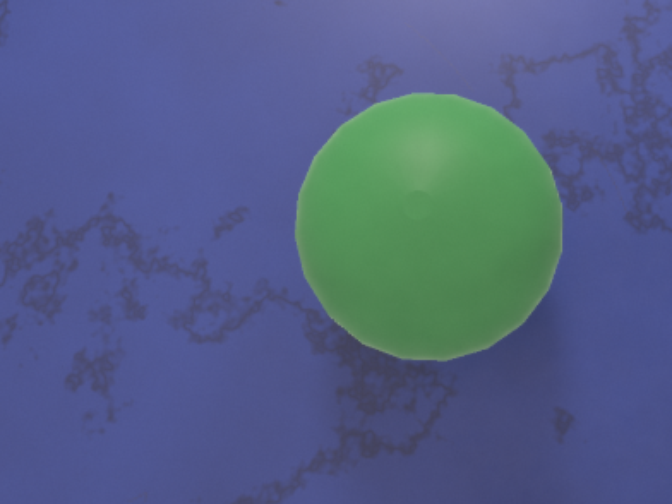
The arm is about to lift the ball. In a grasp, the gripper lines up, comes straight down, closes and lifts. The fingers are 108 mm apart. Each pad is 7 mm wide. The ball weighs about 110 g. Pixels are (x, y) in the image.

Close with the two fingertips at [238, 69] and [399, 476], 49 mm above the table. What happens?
It slips out as the fingers close.
